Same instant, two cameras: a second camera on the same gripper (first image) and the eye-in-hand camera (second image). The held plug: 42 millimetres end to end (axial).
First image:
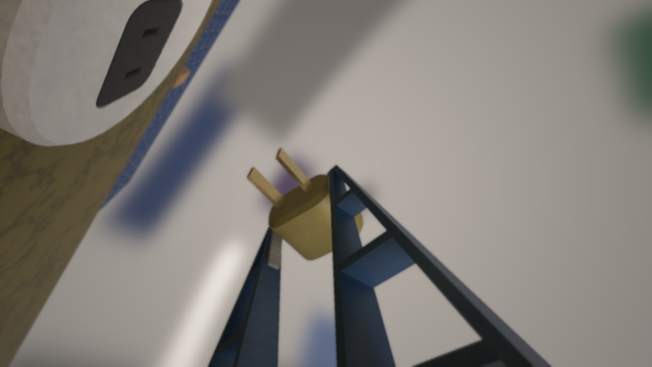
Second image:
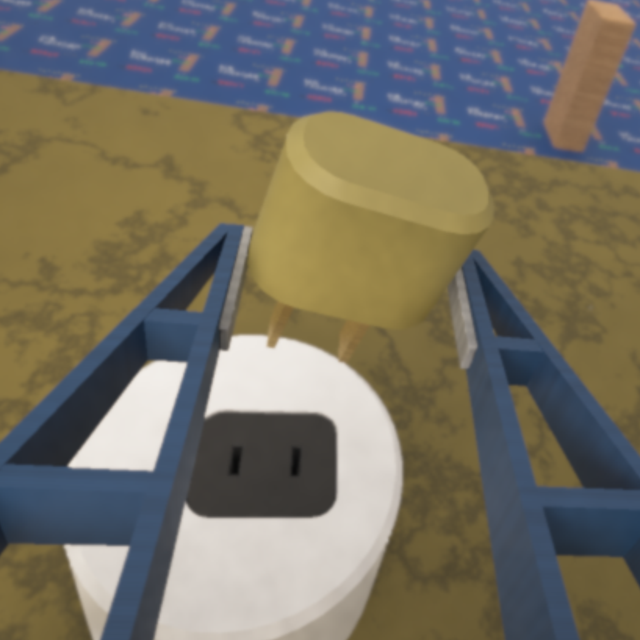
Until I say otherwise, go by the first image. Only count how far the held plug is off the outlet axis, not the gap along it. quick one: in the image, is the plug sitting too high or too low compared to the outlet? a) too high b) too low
b
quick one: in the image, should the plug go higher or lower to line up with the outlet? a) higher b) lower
a
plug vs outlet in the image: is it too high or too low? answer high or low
low
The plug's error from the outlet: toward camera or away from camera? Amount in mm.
Away from camera, 0.7 mm.
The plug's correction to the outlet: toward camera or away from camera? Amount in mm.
Toward camera, 0.7 mm.
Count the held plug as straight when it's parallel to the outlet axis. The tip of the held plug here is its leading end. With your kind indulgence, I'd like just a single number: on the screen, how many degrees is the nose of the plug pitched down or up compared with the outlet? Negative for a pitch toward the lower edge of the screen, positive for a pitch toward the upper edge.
+13°
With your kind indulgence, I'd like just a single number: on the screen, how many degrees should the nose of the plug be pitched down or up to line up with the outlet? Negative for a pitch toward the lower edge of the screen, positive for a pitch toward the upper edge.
-13°
